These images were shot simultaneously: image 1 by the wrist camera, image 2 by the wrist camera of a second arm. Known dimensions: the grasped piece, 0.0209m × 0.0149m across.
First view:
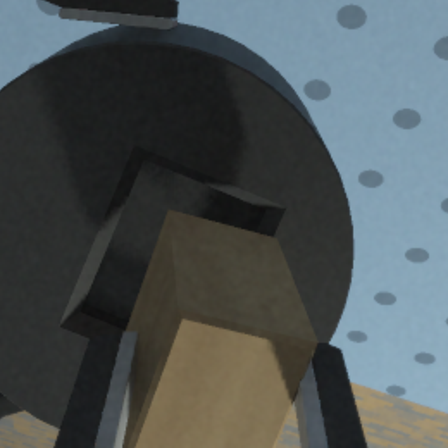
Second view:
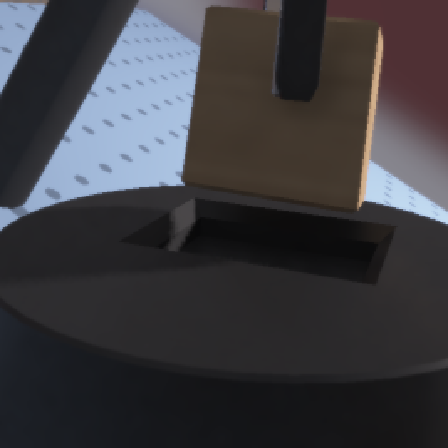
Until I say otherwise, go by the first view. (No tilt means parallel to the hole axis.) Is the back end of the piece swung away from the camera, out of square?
Yes
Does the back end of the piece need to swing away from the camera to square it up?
No
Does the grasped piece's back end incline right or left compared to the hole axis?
Right
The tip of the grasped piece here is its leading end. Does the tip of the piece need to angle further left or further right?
Further right
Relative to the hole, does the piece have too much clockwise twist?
No.
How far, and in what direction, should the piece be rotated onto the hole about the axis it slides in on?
4 degrees clockwise
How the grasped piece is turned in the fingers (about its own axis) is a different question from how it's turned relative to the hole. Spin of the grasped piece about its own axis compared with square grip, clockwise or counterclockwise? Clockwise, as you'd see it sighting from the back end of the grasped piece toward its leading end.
Clockwise
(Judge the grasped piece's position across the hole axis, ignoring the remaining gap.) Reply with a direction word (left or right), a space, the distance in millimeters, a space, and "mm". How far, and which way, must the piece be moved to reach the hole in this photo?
left 3.9 mm
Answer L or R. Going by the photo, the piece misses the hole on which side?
R
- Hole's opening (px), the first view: (170, 268)
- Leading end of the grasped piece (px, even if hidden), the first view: (197, 291)
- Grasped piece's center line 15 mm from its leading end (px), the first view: (208, 369)
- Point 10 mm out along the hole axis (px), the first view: (164, 305)
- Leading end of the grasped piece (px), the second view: (277, 194)
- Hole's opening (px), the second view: (267, 233)
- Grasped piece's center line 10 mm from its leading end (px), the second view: (287, 116)
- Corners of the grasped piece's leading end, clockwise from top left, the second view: (186, 185), (216, 179), (359, 203), (352, 213)
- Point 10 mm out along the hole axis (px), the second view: (272, 150)
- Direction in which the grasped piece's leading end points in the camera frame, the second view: [-0.14, 0.98, -0.11]
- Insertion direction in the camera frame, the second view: [-0.05, 1.00, 0.02]
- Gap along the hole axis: 3.8 mm
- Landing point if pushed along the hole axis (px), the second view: (275, 224)
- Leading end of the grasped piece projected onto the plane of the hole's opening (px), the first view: (198, 278)
